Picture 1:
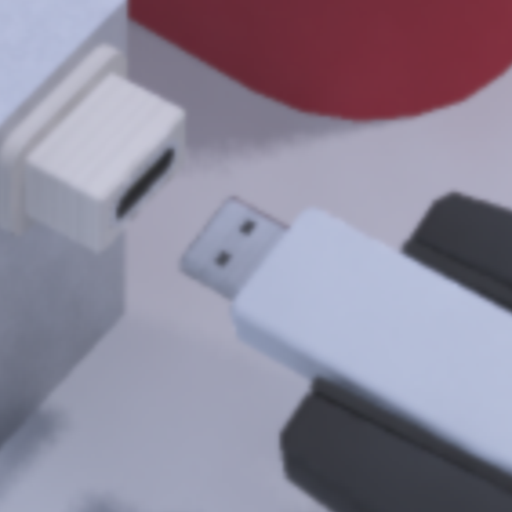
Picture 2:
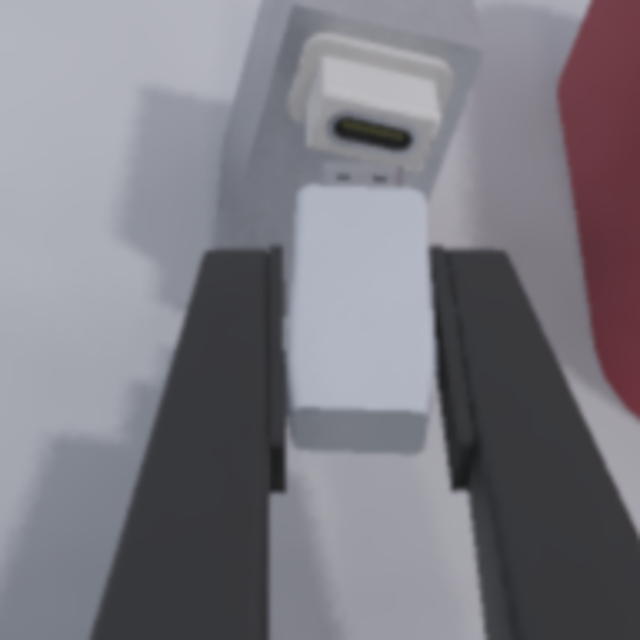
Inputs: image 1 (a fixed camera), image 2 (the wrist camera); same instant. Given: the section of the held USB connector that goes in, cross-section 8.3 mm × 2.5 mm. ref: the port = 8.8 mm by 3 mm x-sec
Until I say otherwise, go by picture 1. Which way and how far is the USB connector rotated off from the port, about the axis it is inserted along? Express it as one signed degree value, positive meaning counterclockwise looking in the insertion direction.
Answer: +14°
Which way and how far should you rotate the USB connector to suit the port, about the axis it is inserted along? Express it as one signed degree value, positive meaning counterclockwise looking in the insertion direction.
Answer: -14°
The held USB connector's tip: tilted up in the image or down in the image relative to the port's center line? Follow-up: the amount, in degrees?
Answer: 1° up
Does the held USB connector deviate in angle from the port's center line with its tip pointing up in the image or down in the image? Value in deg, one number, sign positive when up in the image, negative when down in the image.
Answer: 1
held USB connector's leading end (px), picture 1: [206, 233]
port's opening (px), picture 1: [144, 183]
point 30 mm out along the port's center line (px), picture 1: [438, 338]
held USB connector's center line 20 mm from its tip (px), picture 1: [398, 341]
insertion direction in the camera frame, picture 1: [-0.82, -0.39, 0.41]
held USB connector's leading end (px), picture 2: [360, 170]
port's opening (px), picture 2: [373, 134]
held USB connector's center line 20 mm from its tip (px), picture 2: [360, 289]
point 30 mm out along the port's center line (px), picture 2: [385, 312]
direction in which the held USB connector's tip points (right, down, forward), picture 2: [0.06, -0.59, 0.81]
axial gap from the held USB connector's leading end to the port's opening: 8 mm
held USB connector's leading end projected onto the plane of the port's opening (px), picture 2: [358, 131]
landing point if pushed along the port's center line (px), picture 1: [134, 194]
